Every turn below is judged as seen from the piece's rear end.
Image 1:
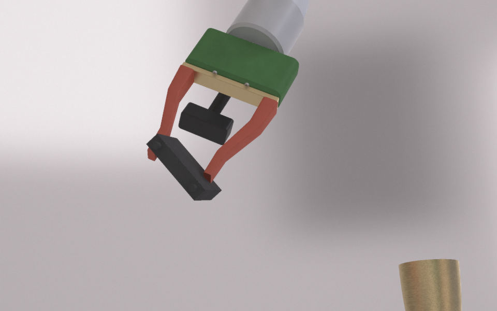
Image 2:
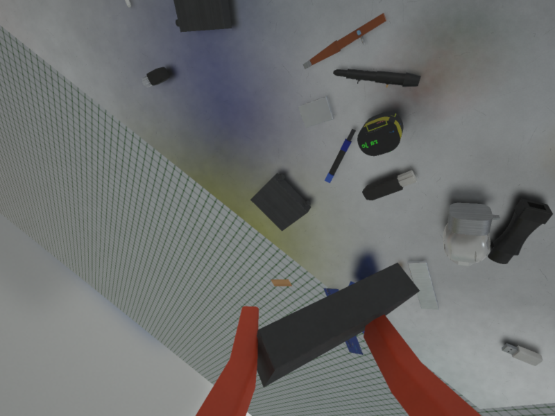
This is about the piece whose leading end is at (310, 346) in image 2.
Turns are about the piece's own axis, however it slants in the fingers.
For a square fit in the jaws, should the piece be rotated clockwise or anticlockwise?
Clockwise
